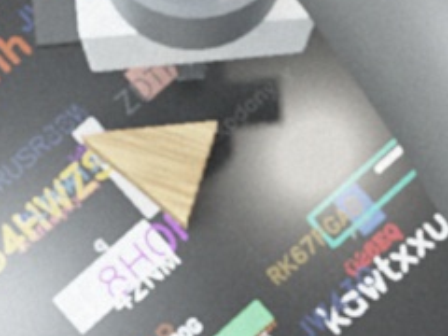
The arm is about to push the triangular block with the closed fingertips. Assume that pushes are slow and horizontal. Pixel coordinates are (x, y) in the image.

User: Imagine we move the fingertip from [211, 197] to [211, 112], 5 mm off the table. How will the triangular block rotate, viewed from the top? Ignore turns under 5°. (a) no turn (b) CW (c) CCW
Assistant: c

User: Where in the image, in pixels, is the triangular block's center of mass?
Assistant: [161, 164]

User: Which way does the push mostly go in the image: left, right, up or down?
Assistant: up
